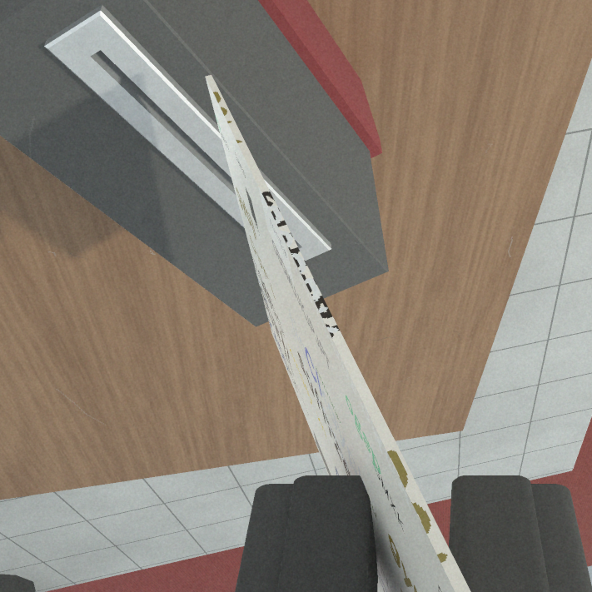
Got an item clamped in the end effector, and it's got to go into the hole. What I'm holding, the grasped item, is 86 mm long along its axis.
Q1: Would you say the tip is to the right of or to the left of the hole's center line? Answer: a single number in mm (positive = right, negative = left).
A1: 5.8

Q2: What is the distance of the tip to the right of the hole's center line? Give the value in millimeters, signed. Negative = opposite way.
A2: 5.8

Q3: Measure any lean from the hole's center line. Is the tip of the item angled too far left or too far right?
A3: Too far left

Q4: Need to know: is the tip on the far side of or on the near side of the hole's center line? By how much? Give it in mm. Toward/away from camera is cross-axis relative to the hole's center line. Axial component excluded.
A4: 1.6 mm to the near side

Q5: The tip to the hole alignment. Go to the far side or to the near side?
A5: far side

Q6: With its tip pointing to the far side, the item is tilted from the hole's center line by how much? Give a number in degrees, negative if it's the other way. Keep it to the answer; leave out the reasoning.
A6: 12

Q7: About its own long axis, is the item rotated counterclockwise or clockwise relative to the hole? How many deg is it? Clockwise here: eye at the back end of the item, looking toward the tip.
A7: 26° clockwise

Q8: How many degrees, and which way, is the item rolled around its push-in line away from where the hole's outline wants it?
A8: 26° clockwise.

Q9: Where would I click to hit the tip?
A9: (246, 225)

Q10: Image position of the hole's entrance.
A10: (213, 167)

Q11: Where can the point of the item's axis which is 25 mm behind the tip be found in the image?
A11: (290, 327)

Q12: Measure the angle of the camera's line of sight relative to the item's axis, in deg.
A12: 38

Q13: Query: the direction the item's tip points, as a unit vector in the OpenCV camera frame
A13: [-0.39, -0.62, 0.68]

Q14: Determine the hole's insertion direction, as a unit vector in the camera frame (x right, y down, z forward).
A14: [-0.12, -0.78, 0.61]

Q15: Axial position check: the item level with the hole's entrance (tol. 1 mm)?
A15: no

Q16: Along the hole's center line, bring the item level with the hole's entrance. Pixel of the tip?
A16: (247, 163)

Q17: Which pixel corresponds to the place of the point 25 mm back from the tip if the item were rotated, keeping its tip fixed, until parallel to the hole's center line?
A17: (245, 353)
